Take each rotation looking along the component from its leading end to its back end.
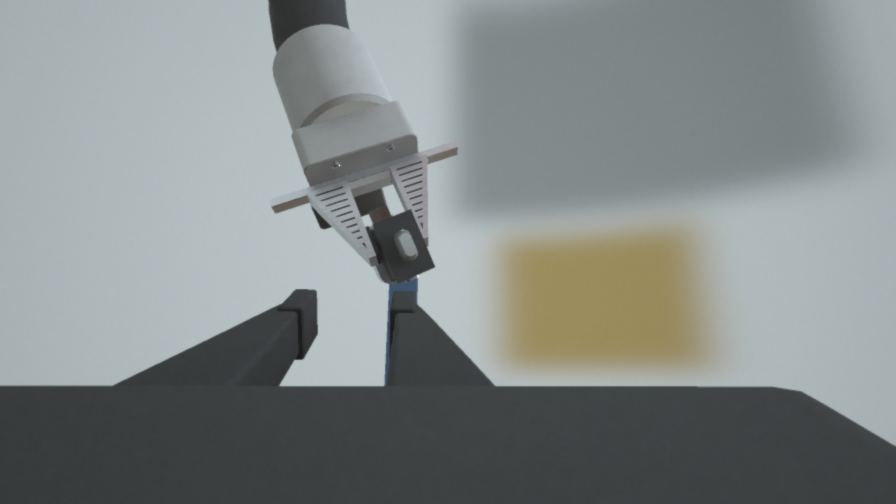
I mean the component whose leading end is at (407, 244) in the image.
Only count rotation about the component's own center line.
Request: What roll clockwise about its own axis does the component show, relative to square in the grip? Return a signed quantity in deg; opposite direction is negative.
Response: -3

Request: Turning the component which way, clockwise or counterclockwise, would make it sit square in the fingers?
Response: Clockwise
